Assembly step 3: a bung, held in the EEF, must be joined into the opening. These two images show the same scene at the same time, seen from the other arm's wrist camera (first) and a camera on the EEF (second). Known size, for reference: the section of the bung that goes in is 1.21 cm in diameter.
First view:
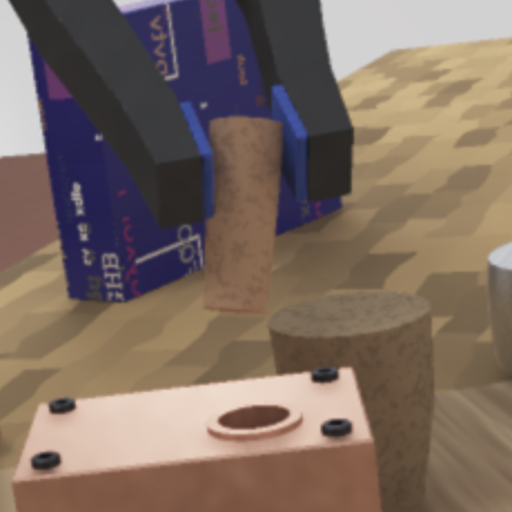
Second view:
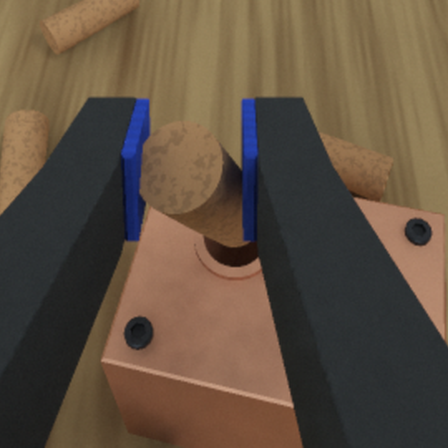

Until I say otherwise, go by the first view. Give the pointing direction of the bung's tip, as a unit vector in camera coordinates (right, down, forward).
[-0.06, 1.00, 0.00]

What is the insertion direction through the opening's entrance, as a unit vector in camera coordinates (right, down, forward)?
[0.16, 0.95, 0.28]

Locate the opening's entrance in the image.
(253,417)

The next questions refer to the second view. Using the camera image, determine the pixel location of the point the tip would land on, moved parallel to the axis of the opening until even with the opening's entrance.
(235,259)

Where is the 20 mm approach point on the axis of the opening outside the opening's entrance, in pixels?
(234,183)

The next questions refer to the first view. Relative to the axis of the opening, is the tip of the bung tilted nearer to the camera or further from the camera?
nearer

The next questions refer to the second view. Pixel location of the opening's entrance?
(235,235)

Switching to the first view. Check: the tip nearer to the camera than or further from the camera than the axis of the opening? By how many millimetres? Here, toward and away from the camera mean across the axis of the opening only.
further, 5 mm

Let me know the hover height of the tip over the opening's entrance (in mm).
18 mm

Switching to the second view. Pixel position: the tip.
(235,214)

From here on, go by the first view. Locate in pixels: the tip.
(235,310)

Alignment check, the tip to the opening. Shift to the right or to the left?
right

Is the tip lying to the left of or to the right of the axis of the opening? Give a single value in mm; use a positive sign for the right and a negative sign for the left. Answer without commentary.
-1

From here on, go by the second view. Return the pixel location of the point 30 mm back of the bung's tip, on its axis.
(183,170)

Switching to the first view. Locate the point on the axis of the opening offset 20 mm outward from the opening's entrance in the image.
(239,305)

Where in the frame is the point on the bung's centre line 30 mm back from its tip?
(246,136)

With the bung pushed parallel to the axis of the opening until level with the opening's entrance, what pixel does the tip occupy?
(247,409)
